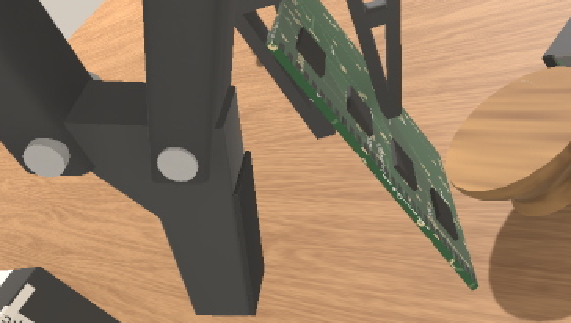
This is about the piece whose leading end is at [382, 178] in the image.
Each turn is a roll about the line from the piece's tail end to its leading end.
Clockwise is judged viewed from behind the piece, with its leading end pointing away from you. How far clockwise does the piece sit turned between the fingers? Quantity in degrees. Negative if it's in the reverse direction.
21
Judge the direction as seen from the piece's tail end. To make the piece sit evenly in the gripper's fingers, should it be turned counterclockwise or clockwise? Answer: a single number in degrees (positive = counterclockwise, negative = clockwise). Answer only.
21
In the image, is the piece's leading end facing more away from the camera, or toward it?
toward
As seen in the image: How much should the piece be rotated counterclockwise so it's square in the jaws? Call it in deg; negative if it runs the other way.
-21
